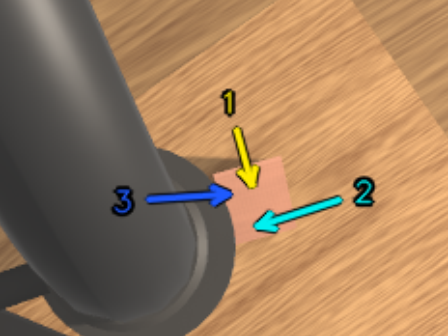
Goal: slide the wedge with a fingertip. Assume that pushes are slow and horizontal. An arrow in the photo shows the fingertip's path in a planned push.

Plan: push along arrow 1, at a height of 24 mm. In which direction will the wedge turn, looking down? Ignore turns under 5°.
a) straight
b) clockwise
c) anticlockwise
a
